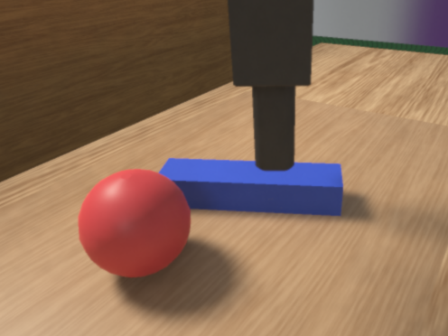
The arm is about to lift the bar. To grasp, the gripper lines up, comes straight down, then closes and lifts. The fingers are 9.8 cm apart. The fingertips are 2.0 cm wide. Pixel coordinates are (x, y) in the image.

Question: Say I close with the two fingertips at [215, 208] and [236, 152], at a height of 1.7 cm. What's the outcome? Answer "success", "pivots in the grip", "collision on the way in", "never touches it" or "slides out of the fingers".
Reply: success
